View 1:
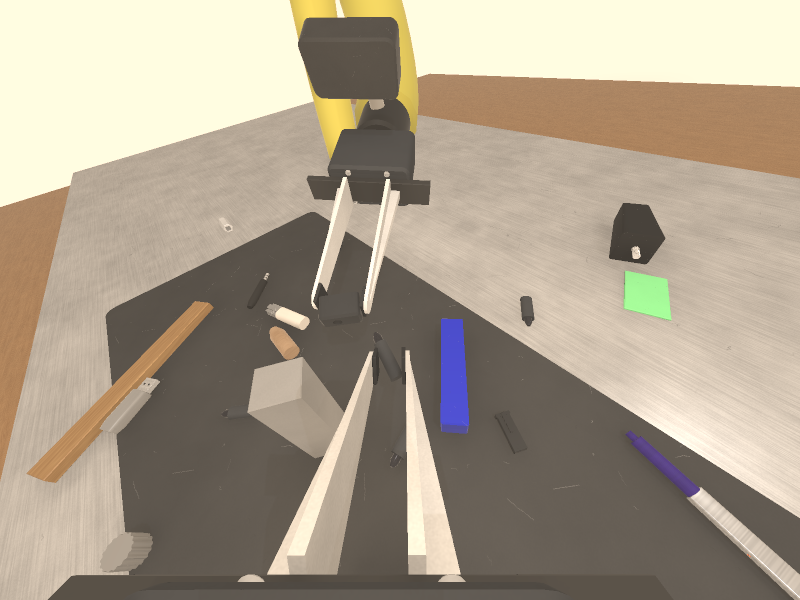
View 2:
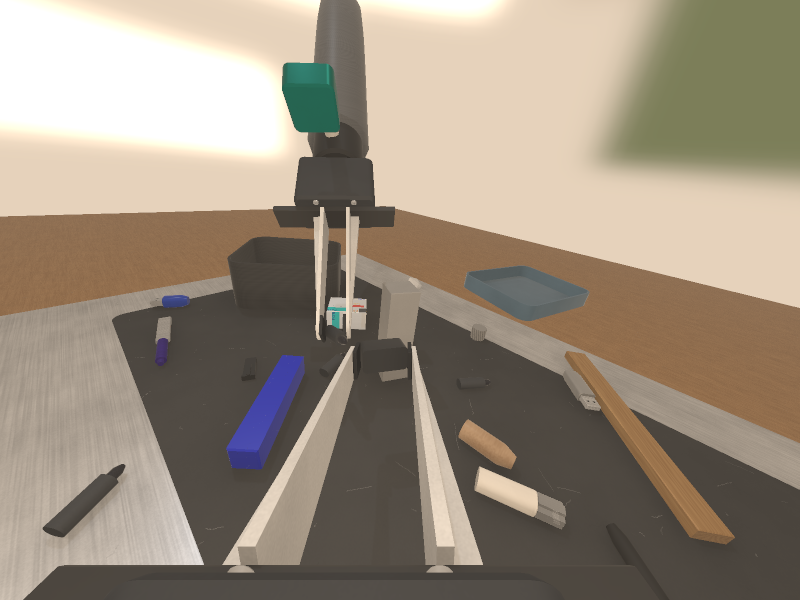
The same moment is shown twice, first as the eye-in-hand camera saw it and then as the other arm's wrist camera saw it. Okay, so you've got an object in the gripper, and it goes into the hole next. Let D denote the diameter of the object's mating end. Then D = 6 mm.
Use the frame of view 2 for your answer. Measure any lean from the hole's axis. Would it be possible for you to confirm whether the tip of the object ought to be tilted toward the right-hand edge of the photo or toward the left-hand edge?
It ought to be tilted toward the left-hand edge.

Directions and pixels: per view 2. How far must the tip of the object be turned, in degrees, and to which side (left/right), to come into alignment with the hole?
19 degrees, left

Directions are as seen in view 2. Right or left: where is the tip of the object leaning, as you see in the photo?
right

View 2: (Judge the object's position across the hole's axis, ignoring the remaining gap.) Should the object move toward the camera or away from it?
away

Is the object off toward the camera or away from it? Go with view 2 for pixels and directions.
toward

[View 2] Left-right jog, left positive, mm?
-23.5 mm
